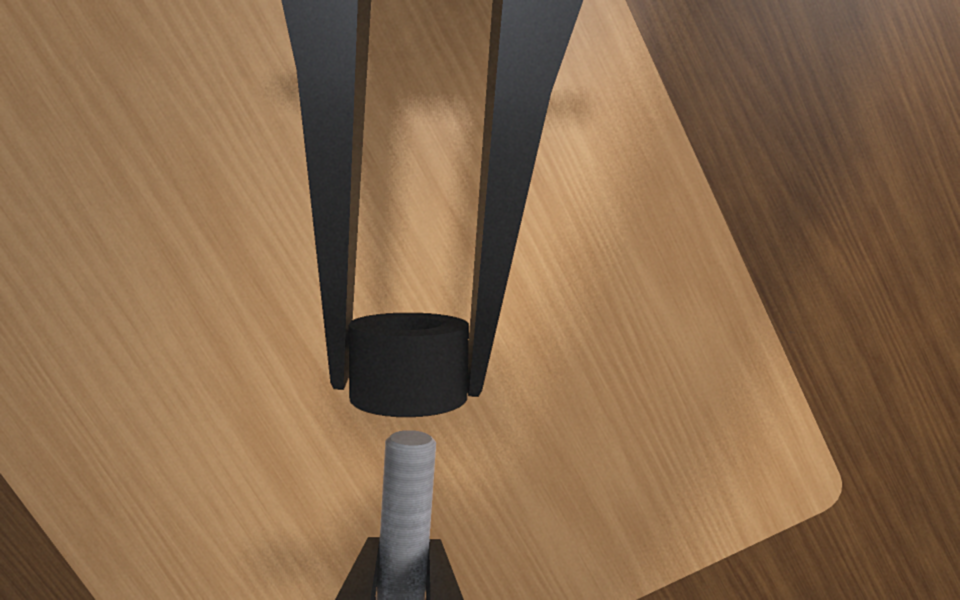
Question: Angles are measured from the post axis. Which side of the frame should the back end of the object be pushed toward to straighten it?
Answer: Right

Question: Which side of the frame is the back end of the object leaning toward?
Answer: Left

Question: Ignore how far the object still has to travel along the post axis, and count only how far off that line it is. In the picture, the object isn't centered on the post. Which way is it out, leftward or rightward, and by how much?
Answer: Leftward, 1.0 mm

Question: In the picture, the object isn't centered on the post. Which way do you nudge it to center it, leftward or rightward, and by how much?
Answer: Rightward, 1.0 mm

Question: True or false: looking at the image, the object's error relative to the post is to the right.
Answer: False

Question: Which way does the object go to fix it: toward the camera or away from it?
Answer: Away from the camera, 3.0 mm.

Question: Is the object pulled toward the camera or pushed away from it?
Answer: pulled

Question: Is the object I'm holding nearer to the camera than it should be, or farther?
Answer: It's nearer than it should be.
